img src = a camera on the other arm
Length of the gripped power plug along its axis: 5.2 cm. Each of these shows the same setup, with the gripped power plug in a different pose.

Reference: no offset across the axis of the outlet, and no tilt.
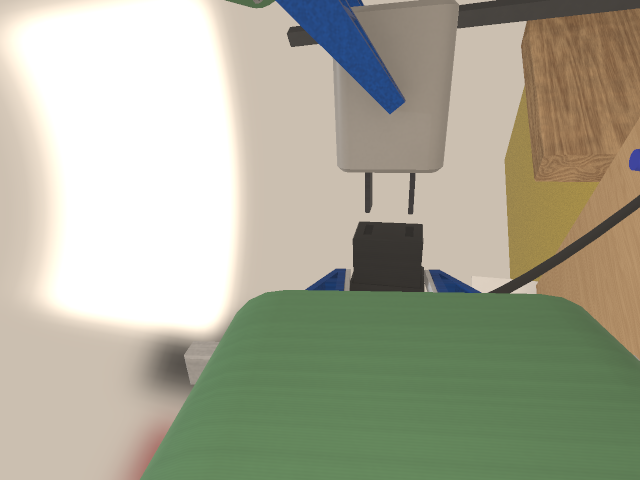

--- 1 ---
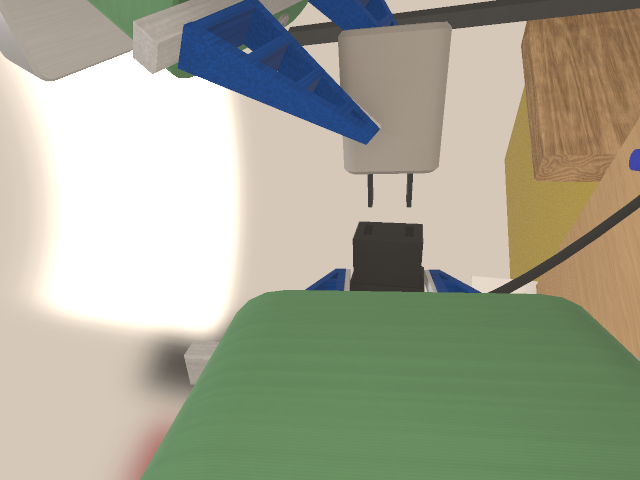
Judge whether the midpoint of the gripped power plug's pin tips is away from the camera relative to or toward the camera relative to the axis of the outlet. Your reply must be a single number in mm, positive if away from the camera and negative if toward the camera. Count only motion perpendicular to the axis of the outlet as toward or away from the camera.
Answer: 12

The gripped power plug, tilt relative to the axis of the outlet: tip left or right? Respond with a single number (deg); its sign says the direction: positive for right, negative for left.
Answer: 0

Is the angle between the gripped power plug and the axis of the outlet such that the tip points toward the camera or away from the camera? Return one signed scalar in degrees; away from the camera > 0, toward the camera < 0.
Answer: 4

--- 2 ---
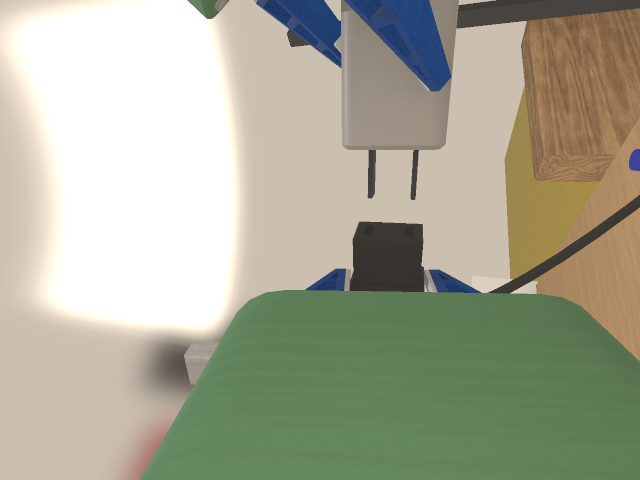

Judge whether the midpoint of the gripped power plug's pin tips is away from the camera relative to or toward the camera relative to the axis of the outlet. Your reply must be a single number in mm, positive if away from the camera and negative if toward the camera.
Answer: 3

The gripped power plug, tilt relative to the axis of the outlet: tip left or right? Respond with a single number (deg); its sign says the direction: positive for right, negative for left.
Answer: -1

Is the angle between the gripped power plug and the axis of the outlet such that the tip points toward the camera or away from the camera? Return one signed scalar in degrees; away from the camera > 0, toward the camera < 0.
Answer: -7

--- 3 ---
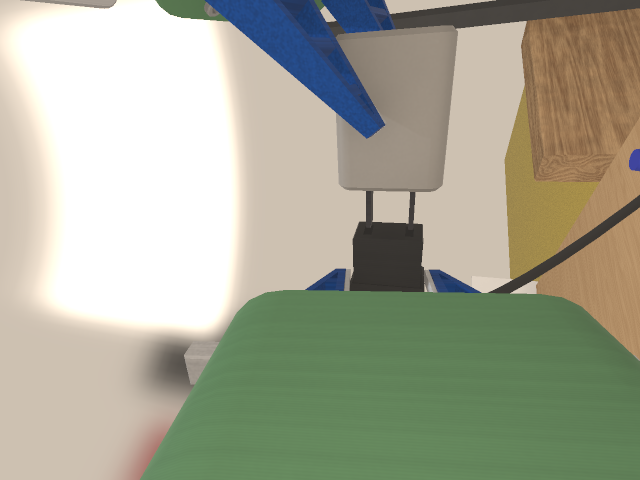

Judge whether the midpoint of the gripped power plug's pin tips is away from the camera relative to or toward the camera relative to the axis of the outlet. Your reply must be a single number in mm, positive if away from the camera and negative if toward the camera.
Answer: 0

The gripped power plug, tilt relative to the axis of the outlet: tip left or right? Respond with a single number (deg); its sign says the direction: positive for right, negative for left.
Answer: 0

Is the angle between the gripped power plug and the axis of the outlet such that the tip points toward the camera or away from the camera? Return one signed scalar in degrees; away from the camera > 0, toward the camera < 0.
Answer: 0

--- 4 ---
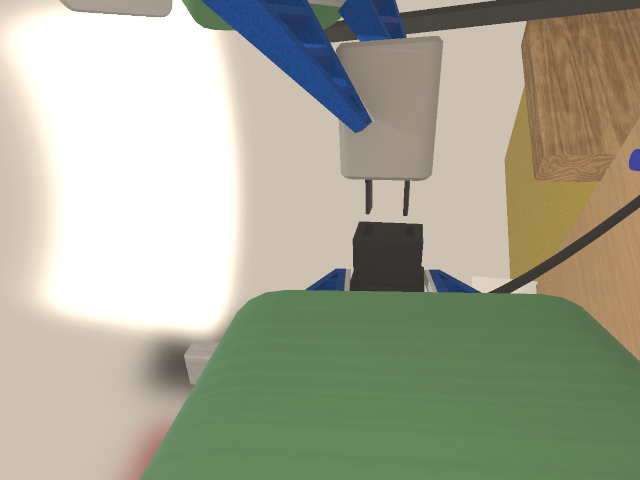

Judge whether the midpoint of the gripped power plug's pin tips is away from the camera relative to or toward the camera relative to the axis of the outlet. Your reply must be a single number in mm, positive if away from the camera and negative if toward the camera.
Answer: 13

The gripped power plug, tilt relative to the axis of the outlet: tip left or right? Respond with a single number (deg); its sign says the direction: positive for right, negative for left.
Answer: 0

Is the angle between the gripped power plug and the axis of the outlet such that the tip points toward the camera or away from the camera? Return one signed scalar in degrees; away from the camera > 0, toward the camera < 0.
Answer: 0

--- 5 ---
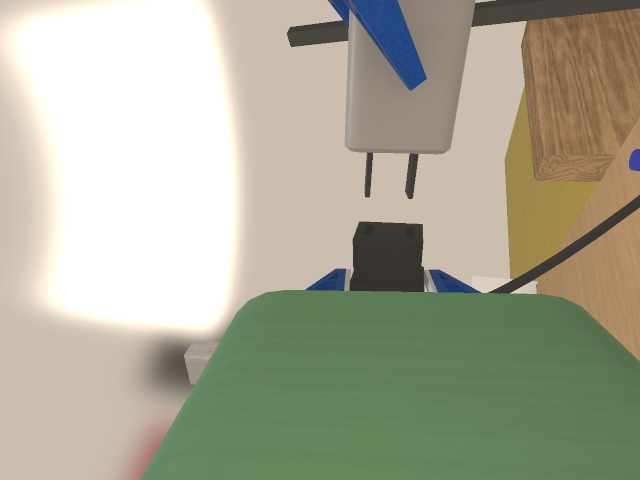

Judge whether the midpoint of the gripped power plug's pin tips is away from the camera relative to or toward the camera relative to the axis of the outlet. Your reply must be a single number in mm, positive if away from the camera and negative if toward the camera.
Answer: 2

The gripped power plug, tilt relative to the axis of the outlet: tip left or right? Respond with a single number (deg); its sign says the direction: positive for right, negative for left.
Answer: -4

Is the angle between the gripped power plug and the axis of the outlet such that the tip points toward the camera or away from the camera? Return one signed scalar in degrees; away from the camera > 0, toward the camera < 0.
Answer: -2

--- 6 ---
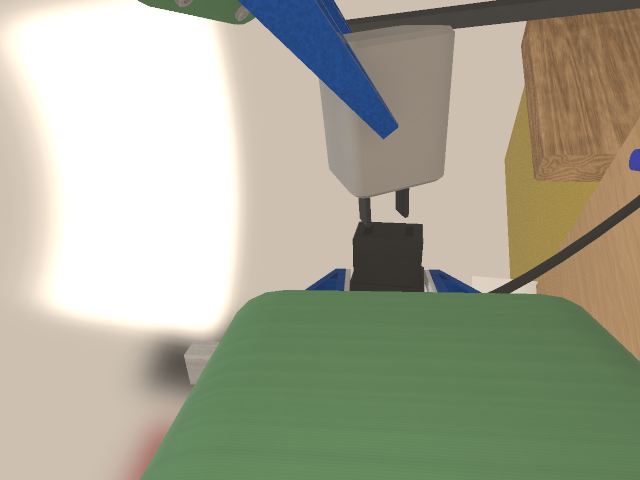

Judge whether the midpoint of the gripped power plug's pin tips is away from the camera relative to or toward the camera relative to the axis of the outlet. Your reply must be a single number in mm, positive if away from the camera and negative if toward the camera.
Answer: 4

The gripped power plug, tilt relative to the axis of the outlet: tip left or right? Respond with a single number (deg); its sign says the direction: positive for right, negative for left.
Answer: 2

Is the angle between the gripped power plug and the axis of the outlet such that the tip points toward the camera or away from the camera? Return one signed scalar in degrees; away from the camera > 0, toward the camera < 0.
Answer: 7
